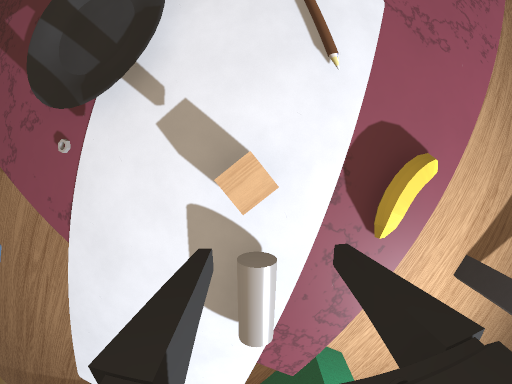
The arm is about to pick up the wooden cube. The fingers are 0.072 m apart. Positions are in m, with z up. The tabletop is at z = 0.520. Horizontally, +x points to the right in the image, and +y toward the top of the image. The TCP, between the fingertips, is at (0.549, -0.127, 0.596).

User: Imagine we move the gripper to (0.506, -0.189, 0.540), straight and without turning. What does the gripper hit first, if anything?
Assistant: The solid steel rod

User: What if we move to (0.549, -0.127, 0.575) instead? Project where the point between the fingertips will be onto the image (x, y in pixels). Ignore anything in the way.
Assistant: (271, 245)

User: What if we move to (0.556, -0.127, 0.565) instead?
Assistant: (280, 240)

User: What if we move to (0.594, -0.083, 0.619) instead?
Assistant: (372, 186)

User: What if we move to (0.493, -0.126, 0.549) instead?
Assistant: (195, 232)

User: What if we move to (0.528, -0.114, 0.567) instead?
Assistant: (240, 222)

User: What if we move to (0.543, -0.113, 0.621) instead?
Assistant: (267, 252)

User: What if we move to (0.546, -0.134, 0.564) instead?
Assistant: (265, 248)

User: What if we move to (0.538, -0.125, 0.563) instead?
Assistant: (255, 236)
